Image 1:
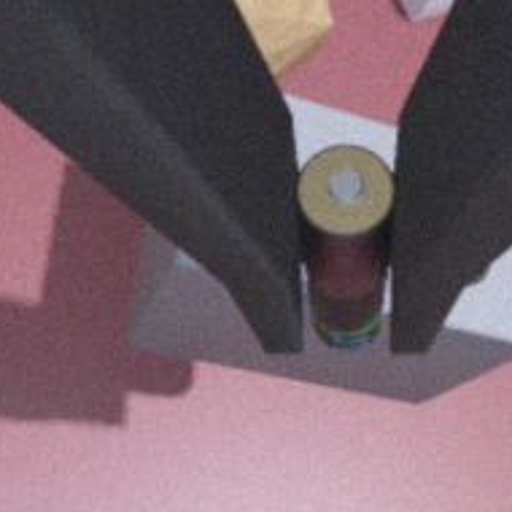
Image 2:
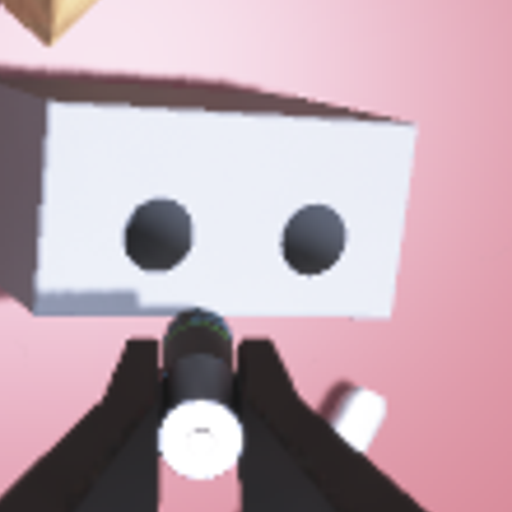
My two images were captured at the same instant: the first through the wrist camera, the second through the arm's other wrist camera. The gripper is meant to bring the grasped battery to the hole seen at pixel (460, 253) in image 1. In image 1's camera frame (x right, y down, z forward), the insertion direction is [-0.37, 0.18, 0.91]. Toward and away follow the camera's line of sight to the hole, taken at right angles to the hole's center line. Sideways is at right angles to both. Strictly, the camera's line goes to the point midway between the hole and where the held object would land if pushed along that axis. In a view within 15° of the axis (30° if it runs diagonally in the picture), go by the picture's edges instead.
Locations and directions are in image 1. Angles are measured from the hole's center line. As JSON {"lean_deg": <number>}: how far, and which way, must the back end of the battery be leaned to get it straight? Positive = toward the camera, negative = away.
{"lean_deg": -17.0}

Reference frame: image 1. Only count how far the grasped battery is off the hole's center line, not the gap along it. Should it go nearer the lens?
No
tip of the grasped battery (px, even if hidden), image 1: (347, 318)
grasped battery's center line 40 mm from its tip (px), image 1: (345, 205)
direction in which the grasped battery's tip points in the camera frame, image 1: [0.00, 0.18, 0.98]
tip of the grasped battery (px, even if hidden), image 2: (197, 340)
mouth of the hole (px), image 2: (313, 240)
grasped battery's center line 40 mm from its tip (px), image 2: (200, 429)
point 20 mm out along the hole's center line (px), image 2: (376, 266)
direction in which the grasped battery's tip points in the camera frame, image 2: [0.03, -0.32, 0.95]
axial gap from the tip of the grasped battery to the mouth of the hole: 2 mm
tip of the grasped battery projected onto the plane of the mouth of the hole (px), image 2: (193, 337)
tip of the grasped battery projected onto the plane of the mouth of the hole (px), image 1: (342, 321)

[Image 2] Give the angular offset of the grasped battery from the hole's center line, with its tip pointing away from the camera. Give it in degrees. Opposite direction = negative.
18.6

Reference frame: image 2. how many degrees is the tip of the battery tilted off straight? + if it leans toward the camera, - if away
-18.6°
